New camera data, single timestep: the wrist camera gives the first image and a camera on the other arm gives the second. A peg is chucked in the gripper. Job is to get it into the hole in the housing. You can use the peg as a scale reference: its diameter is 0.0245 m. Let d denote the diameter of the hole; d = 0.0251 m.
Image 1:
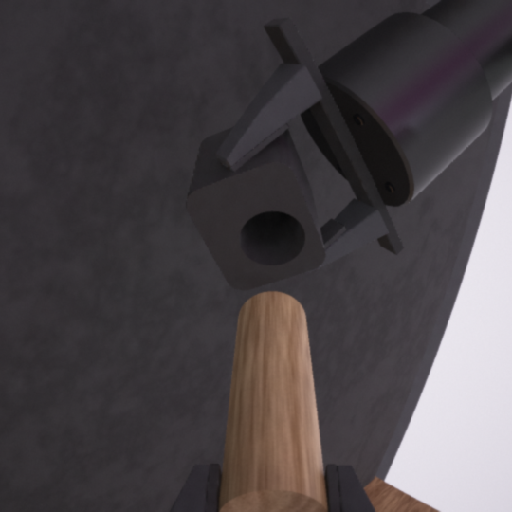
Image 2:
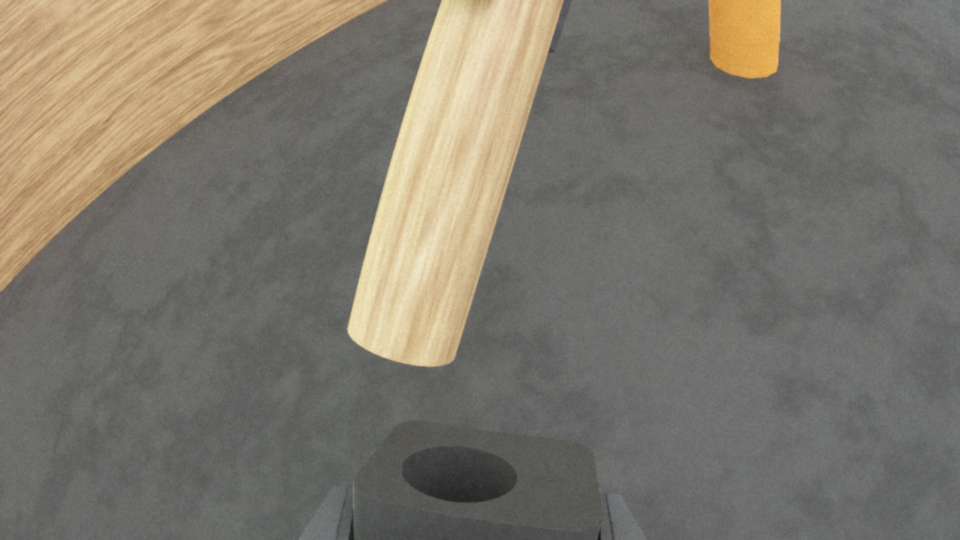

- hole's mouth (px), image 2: [459, 471]
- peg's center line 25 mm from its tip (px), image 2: [432, 232]
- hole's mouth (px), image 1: [272, 239]
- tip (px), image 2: [401, 340]
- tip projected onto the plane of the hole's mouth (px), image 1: [269, 276]

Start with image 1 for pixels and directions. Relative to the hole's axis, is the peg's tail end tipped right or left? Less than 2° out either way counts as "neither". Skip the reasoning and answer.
neither
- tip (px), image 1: [272, 321]

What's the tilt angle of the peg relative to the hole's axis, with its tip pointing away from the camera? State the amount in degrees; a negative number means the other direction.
12

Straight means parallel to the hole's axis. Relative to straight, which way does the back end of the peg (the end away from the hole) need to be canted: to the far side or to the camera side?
Far side
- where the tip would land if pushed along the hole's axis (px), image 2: [395, 445]
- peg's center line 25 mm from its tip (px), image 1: [272, 363]
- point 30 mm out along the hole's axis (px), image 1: [275, 290]
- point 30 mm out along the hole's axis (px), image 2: [472, 339]
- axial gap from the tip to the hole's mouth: 25.6 mm

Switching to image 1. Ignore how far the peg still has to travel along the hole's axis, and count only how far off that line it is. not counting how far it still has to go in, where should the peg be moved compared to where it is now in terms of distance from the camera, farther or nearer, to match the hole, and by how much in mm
nearer, 18.0 mm

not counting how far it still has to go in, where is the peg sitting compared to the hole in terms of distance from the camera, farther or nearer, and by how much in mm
farther, 18.0 mm
